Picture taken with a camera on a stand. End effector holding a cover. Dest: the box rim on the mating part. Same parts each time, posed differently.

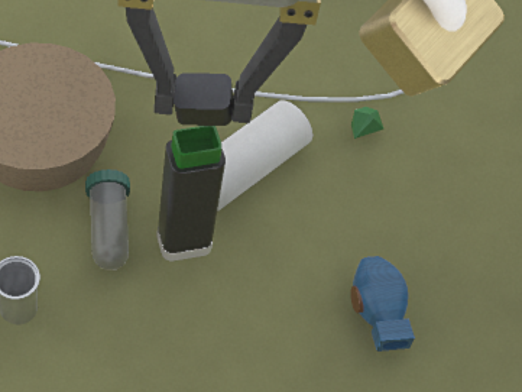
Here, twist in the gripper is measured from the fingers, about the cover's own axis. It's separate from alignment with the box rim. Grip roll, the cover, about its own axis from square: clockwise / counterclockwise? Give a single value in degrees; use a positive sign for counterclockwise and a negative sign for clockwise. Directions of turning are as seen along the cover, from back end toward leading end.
0
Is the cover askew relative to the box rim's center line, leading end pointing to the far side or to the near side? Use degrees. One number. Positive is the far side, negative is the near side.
7
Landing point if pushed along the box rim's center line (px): [201, 137]
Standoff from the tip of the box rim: 27 mm

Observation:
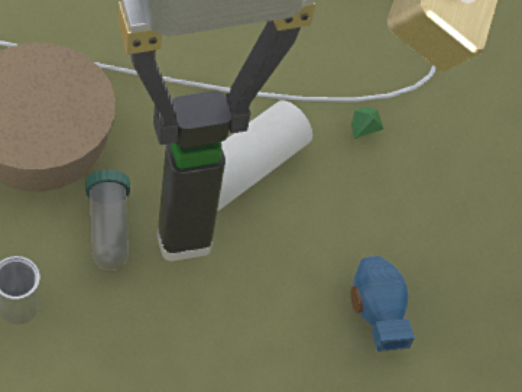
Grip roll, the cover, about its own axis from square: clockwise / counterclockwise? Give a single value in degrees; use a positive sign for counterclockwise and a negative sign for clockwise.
0
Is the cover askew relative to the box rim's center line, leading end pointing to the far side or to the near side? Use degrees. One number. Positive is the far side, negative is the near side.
0
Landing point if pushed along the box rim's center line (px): [197, 139]
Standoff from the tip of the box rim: 11 mm

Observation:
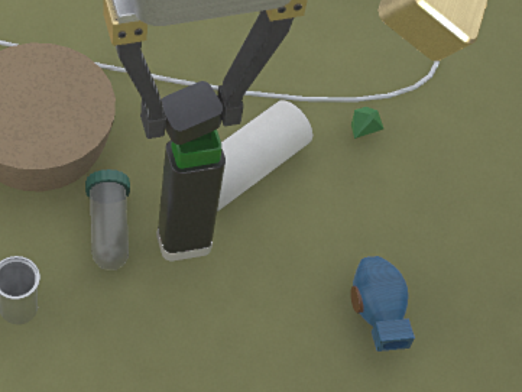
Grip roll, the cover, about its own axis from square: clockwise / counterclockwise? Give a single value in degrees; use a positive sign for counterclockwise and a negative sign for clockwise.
13
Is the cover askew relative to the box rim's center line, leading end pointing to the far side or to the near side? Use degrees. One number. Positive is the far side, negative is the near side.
10
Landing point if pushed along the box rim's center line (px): [187, 142]
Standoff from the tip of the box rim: 21 mm

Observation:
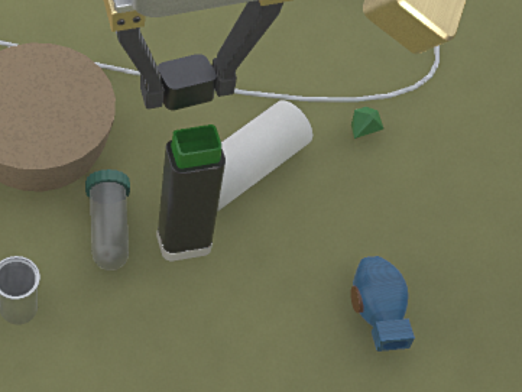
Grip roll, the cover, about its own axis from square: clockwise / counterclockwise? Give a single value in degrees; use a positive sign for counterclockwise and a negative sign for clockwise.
8
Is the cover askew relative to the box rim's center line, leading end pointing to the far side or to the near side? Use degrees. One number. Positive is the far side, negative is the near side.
-7
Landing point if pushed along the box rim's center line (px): [184, 99]
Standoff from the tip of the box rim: 6 mm

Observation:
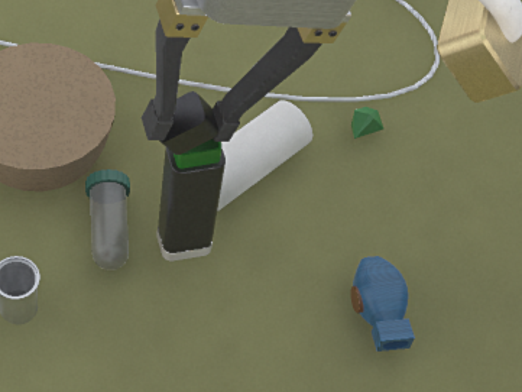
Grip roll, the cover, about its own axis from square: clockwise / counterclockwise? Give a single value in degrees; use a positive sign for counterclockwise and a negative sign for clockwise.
0
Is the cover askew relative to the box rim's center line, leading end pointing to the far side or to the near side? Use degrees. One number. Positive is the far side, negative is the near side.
12
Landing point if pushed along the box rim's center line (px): [190, 140]
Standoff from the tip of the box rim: 10 mm

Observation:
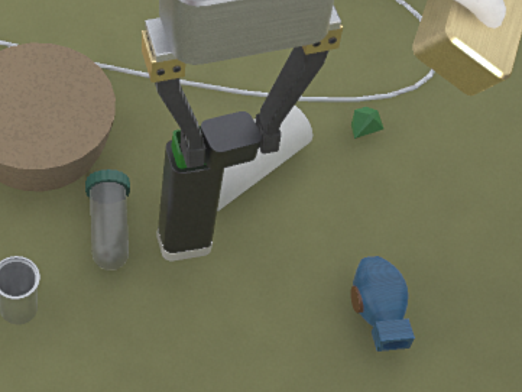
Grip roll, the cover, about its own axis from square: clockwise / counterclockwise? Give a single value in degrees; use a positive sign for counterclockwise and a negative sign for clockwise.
8
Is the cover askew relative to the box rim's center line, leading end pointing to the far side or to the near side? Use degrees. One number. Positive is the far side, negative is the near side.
-1
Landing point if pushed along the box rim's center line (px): [225, 151]
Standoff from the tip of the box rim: 1 mm

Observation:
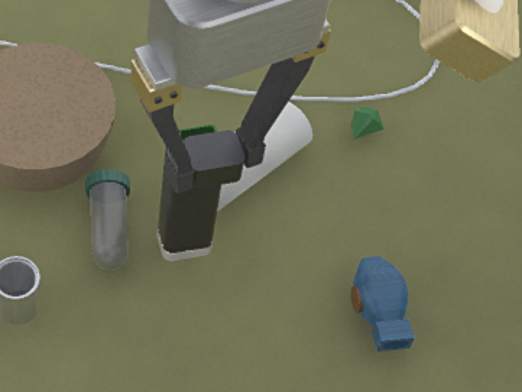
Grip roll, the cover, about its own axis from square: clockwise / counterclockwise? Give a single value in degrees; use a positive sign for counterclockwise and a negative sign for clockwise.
-12
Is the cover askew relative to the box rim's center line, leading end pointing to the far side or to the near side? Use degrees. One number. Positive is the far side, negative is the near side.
0
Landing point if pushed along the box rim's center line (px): [209, 177]
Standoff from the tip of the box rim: 9 mm

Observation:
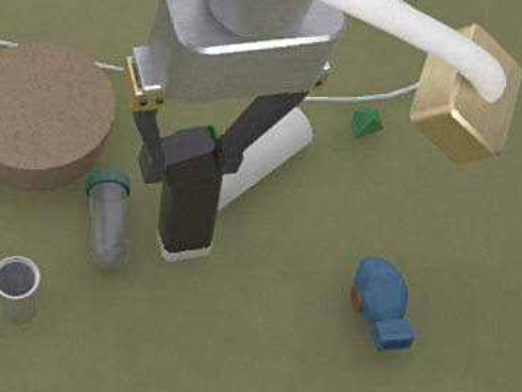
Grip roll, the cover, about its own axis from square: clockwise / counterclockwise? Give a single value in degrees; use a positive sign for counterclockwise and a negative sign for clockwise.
-2
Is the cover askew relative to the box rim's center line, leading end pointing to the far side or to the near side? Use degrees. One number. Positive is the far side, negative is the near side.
-11
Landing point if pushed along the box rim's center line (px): [189, 173]
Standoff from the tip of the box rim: 5 mm
